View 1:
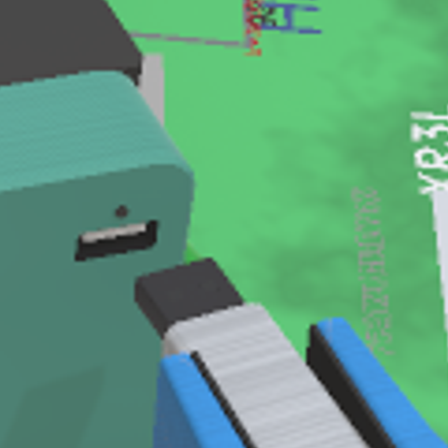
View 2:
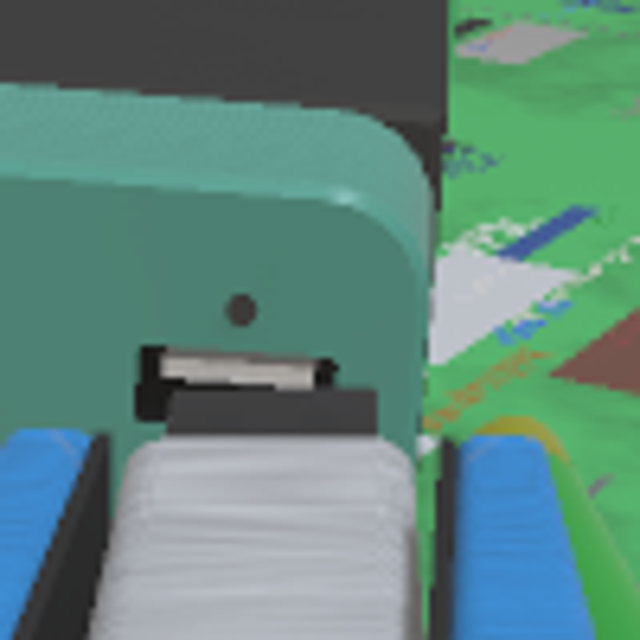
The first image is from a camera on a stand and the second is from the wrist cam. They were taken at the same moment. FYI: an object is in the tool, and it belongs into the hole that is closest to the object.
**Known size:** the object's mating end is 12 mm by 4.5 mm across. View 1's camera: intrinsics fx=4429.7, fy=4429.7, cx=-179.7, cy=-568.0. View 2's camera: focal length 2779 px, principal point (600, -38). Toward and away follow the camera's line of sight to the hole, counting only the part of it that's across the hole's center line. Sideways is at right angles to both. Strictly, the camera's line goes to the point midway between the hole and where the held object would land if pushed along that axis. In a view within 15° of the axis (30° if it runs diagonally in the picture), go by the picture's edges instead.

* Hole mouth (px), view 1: (116, 240)
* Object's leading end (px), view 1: (172, 277)
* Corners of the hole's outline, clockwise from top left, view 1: (78, 234), (159, 219), (155, 247), (74, 262)
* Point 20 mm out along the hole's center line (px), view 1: (174, 331)
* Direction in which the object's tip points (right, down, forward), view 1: [-0.38, -0.46, 0.80]
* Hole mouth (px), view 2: (236, 390)
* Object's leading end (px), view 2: (274, 423)
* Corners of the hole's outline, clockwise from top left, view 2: (138, 344), (338, 358), (332, 435), (133, 421)
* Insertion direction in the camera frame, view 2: [-0.05, -0.18, 0.98]
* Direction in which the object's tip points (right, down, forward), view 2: [-0.09, -0.17, 0.98]
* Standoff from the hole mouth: 11.9 mm
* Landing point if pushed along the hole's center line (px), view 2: (286, 359)
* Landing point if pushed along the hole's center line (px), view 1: (137, 224)
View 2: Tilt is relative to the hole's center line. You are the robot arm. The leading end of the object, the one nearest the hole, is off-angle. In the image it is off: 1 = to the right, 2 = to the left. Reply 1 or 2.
2
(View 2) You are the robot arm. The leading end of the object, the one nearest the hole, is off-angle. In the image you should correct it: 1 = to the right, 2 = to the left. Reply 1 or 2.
1
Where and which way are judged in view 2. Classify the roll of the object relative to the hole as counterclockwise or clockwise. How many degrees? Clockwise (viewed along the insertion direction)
Counterclockwise, 3.7 degrees
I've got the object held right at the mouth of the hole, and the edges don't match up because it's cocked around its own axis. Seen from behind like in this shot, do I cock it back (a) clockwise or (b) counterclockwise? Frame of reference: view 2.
a
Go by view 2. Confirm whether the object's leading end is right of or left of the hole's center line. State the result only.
Right
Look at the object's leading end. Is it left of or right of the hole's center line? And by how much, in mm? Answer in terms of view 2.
Right, 2.7 mm
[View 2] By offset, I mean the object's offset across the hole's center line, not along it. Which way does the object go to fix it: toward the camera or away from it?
Away from the camera, 2.6 mm.
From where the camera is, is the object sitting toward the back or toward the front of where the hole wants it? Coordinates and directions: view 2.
front
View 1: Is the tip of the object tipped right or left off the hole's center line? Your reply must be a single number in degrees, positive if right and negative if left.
-2.2
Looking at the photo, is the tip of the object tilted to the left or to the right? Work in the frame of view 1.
To the left.
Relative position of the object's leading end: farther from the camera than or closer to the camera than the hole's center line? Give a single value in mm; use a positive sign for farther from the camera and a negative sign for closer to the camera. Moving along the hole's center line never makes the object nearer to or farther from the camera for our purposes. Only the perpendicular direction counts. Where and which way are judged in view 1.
-0.4
